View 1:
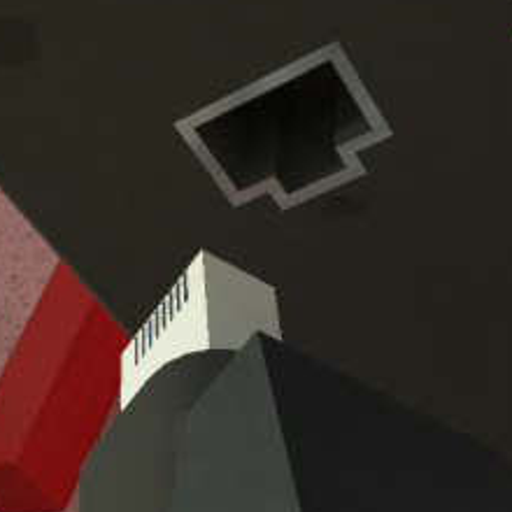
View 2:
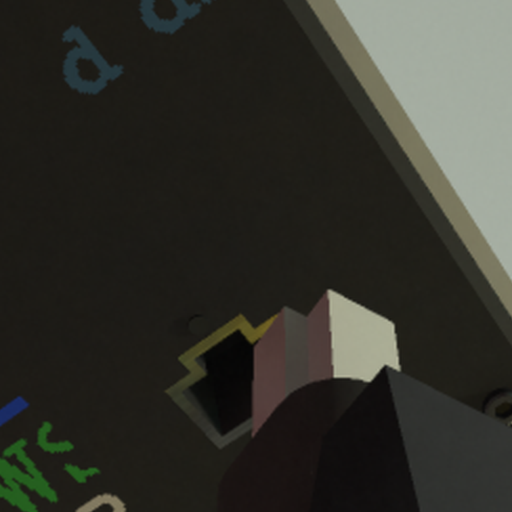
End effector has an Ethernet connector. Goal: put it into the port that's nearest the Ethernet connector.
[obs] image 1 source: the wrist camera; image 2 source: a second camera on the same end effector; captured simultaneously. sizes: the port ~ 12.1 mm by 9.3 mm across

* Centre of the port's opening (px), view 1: [282, 128]
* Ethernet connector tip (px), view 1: [196, 320]
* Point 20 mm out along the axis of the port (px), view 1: [265, 300]
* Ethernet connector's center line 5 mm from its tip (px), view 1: [198, 360]
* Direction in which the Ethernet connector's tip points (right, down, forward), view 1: [0.01, -0.69, 0.73]
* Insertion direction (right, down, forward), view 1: [0.14, -0.75, 0.64]
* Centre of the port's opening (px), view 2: [249, 382]
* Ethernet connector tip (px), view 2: [323, 352]
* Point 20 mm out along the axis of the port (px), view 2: [276, 505]
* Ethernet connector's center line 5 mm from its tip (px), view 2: [325, 388]
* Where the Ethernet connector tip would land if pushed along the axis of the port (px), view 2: [302, 289]
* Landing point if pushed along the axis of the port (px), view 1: [210, 225]
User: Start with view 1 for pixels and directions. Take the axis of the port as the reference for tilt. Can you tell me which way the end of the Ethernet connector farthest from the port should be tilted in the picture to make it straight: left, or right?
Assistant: Left
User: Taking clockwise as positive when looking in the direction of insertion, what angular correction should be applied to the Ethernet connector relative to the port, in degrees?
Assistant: 24°
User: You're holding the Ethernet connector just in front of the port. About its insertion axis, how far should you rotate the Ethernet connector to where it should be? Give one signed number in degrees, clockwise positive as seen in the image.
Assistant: +24°
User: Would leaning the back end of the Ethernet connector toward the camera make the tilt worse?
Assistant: Yes
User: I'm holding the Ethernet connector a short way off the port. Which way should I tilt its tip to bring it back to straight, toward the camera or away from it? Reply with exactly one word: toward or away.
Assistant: toward
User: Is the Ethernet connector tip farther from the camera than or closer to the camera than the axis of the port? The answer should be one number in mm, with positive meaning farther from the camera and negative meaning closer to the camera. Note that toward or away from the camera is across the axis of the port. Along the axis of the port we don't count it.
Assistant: +10
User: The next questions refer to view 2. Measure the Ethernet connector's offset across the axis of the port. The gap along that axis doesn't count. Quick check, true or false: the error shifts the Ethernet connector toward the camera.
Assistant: True
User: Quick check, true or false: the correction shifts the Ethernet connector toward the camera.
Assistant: False
